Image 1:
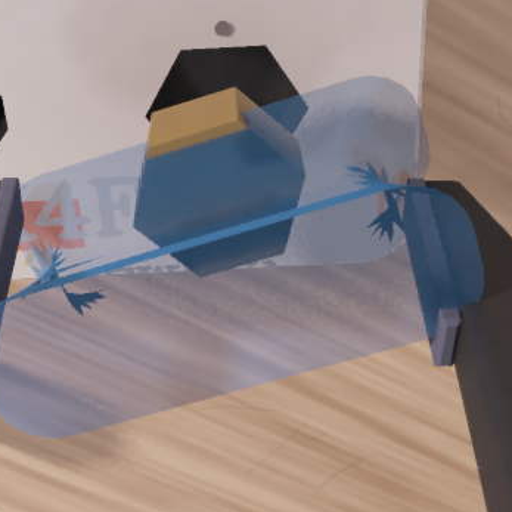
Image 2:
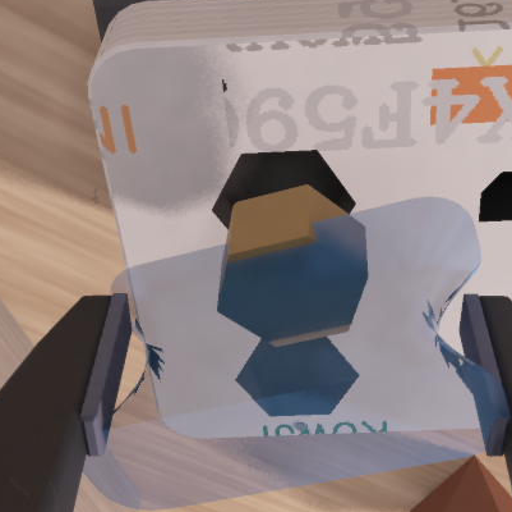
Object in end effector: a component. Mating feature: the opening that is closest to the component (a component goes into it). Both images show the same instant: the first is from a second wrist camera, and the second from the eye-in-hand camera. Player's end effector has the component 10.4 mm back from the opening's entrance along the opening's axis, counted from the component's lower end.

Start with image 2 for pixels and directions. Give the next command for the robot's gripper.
Swing the component's rear end 6.0° toward the camera, pivoting on its leading end. Turn it 14.8° clockwise, as seen from its rear end. Shift the component 1 mm left and 1 mm away from the camera. Then guide it straight in.
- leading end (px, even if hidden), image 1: (216, 160)
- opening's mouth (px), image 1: (226, 112)
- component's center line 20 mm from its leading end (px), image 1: (219, 239)
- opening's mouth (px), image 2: (283, 206)
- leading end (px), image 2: (292, 239)
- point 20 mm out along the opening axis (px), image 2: (281, 288)
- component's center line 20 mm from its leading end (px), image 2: (289, 343)
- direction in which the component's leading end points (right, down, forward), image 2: [0.01, -0.72, 0.69]
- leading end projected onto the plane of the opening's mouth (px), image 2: (292, 199)
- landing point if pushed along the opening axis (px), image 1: (216, 120)
